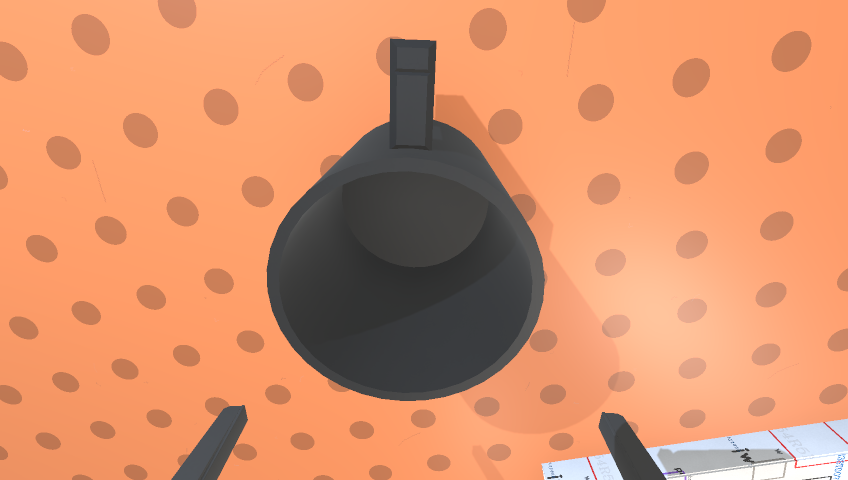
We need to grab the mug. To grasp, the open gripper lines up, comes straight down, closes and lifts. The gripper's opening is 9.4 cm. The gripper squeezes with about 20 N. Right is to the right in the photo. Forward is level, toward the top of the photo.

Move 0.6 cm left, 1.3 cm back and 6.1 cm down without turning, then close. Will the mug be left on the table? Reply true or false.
true
